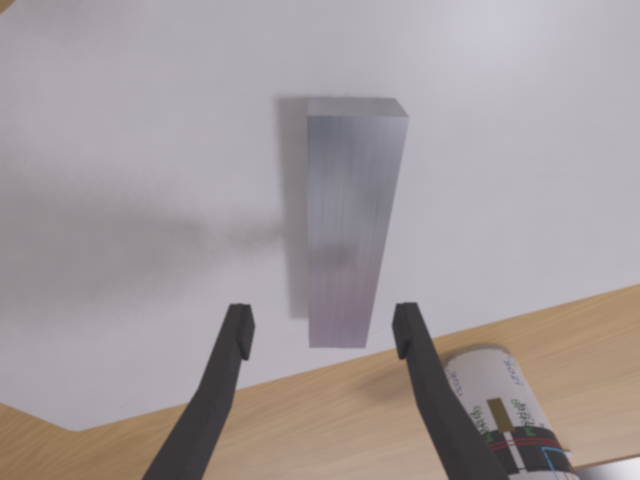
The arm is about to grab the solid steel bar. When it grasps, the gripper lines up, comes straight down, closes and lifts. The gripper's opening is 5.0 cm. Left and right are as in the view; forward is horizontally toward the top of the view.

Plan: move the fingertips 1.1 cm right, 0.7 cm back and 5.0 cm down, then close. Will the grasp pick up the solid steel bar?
Yes.

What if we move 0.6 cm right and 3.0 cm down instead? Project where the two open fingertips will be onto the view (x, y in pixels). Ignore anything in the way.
(279, 259) and (394, 258)

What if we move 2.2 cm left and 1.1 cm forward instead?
(184, 294) and (332, 293)

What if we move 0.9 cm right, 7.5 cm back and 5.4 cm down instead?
(296, 321) and (374, 320)

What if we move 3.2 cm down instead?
(266, 255) and (379, 254)

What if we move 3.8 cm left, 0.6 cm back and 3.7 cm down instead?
(188, 258) and (295, 257)

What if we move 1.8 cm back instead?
(259, 344) and (386, 343)

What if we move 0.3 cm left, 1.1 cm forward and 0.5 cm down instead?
(242, 283) and (385, 282)

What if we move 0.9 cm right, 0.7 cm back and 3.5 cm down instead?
(287, 262) and (395, 262)
